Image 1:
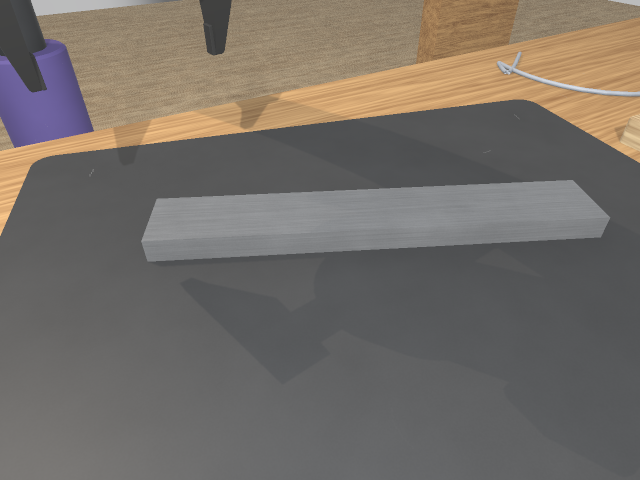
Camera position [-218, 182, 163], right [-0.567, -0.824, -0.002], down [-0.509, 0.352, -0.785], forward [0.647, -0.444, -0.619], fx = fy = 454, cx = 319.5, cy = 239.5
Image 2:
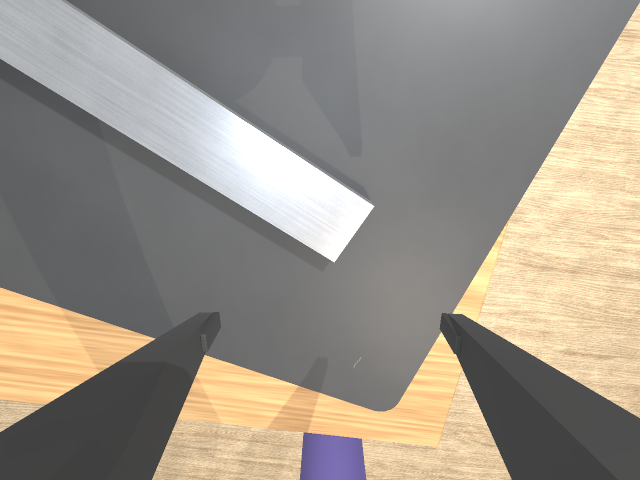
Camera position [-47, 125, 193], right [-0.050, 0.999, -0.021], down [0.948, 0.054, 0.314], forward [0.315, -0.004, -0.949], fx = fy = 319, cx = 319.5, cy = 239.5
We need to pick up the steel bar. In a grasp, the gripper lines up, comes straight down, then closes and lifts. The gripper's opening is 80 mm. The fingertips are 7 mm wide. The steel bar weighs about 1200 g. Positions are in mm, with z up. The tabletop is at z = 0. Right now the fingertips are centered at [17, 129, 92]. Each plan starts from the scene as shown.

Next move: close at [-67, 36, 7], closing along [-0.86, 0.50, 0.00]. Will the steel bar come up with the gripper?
Yes.

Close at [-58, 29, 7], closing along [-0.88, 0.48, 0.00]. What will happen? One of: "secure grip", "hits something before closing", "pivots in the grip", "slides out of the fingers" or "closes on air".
secure grip

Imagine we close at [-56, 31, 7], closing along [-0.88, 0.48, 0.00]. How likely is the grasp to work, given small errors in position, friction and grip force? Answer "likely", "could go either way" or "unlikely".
likely

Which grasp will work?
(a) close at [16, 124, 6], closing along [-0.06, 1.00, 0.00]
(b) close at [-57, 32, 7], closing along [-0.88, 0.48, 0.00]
(b)

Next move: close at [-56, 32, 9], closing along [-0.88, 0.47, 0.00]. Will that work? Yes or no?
Yes

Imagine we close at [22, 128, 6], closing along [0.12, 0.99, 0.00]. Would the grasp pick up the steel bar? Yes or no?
No

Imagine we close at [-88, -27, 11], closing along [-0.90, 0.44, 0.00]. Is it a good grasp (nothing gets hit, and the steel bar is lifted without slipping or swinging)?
No

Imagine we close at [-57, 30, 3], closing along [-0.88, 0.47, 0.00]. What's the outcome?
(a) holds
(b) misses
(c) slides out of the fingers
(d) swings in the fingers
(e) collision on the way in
a
